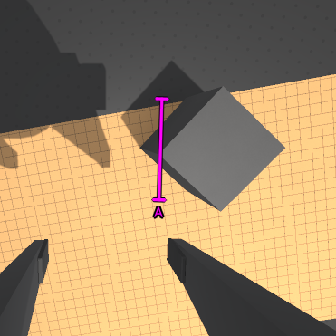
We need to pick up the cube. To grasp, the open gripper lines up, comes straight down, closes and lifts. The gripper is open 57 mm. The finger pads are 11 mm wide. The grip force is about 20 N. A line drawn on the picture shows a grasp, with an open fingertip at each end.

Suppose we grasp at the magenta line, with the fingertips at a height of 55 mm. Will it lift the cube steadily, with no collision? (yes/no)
no
